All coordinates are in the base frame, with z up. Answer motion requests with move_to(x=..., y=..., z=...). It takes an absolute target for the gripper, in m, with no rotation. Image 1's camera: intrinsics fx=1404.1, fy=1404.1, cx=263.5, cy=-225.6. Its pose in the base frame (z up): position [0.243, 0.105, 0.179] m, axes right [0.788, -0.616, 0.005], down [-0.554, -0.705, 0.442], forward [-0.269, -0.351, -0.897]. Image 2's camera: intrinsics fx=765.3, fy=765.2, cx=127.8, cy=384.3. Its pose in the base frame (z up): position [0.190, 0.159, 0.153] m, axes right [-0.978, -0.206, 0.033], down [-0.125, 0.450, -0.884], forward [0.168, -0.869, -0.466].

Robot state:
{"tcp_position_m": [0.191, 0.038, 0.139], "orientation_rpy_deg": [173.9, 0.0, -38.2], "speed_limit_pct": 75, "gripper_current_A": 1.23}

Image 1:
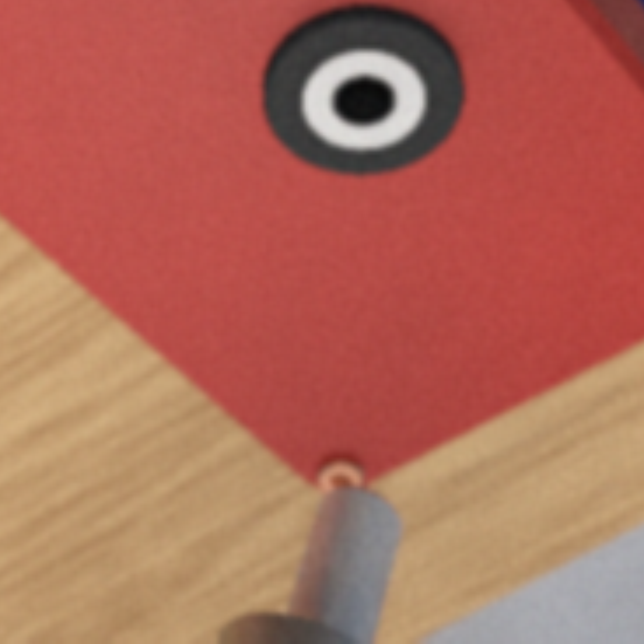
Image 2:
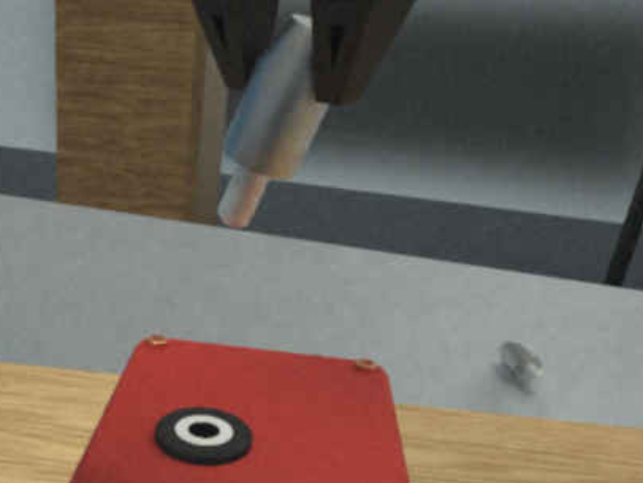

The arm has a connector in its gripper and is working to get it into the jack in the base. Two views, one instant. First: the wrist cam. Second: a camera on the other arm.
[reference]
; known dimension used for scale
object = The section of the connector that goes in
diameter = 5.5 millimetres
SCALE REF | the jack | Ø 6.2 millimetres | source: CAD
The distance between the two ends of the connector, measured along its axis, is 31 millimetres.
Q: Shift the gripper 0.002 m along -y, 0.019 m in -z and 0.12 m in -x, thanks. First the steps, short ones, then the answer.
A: Now at [0.191, 0.038, 0.139]
Move by [-0.120, -0.002, -0.019]
x: 0.191 - 0.120 = 0.071
y: 0.038 - 0.002 = 0.036
z: 0.139 - 0.019 = 0.120
Answer: move_to(x=0.071, y=0.036, z=0.120)
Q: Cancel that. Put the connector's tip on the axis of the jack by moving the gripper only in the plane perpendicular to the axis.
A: move_to(x=0.193, y=0.035, z=0.139)
